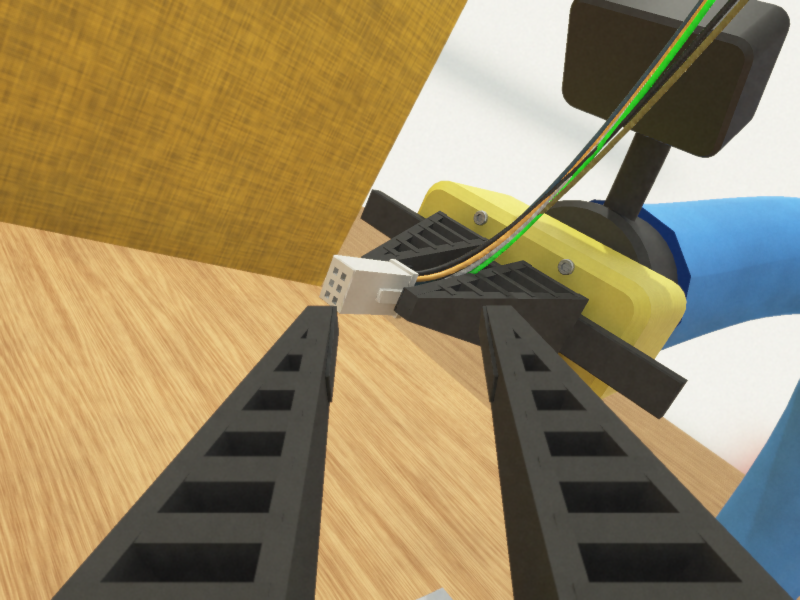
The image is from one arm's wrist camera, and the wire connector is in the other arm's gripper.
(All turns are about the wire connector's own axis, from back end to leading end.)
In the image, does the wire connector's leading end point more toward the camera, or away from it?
Toward
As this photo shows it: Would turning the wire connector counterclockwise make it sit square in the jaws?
No
